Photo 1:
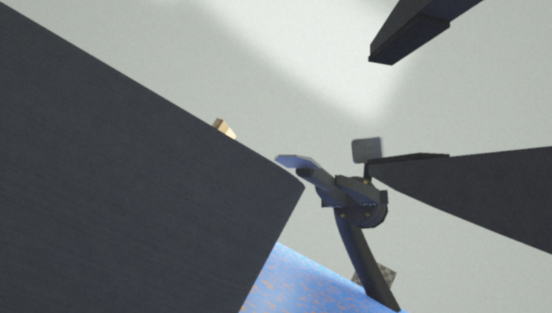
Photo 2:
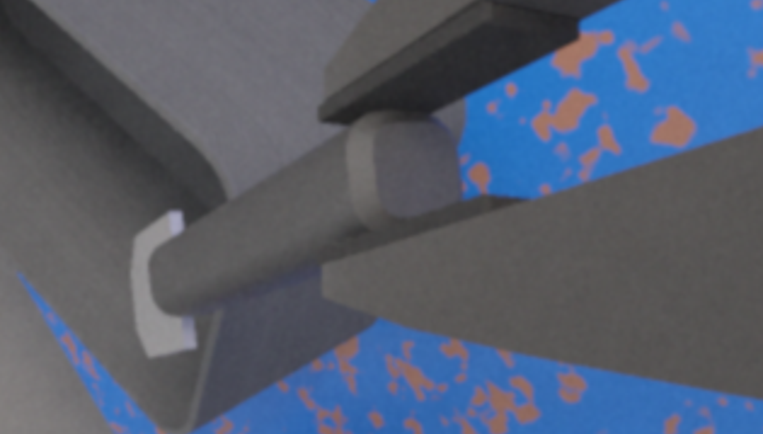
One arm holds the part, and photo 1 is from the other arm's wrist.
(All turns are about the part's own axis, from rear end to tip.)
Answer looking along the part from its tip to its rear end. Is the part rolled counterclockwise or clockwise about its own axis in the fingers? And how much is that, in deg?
Clockwise, 6.8°
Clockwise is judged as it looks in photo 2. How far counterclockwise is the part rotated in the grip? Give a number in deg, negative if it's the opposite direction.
6.8
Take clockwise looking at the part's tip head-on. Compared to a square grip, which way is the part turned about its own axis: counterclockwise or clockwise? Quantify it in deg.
Clockwise, 6.8°
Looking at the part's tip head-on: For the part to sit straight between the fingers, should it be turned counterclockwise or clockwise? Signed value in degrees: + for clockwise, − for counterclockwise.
-6.8
